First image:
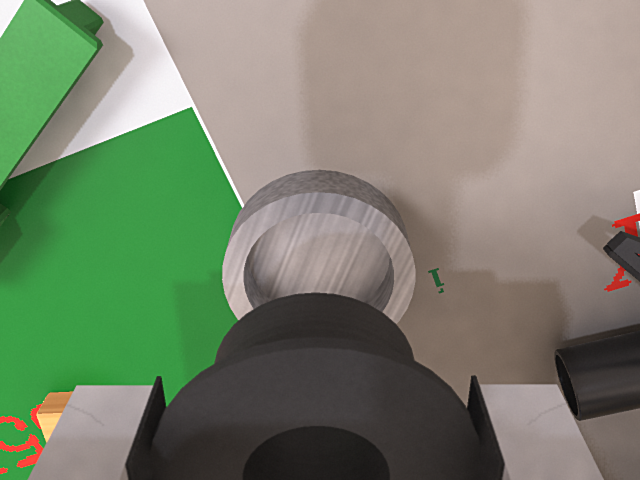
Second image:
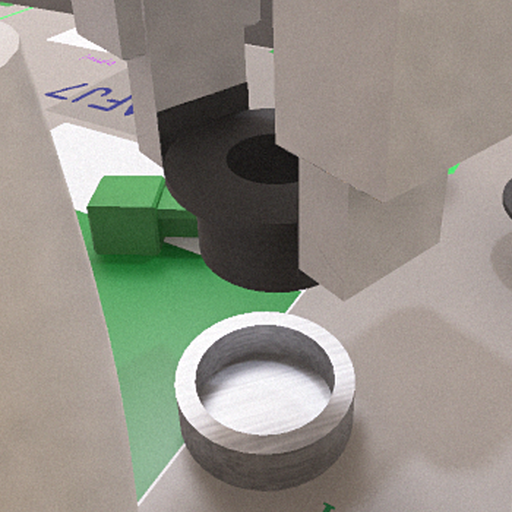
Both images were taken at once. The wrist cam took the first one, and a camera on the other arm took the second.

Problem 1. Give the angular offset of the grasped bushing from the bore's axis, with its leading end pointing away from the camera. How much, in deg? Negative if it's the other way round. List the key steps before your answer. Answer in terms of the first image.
If it were straight, the grasped bushing would be seen about 41° from end-on
It's seen about 41° from end-on
Its tail end leans 41 - 41 = 0°
Answer: 0
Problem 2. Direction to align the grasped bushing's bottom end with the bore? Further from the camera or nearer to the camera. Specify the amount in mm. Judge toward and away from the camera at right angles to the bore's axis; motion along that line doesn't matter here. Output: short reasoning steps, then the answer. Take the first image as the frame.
The first image: leading end at (314, 377), bore at (318, 280)
The second image: leading end at (275, 240), bore at (264, 374)
Let g be the gap along the axis, d the offset away from the first image's camera, and s the offset to the right in the first image
s ≈ -0.4 mm
In the first image it looks 15.5 mm out along the axis: 0.53 g + 0.85 d = 15.5
In the second image it looks 26.7 mm out along the axis: 0.67 g - 0.44 d - 0.6 s = 26.7
Solving: g = 36.5 mm, d = -4.5 mm
Answer: Further, 4.5 mm
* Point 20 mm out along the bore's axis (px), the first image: (318, 337)
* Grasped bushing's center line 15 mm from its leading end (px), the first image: (315, 449)
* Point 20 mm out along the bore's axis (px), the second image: (262, 309)
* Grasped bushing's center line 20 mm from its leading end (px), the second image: (275, 158)
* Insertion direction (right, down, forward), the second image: [0.04, 0.88, 0.48]
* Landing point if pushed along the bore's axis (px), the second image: (278, 364)
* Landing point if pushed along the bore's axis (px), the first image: (317, 262)
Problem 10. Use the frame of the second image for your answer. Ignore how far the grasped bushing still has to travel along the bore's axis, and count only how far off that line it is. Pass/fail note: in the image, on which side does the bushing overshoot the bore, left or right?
Right
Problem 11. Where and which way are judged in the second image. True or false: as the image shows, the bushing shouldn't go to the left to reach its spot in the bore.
False
